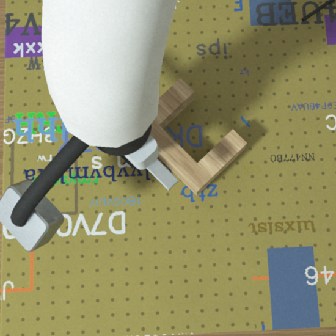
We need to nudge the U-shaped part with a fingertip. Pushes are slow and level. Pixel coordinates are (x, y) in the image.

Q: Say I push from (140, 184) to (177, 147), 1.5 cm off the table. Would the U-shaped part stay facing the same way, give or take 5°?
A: Yes.
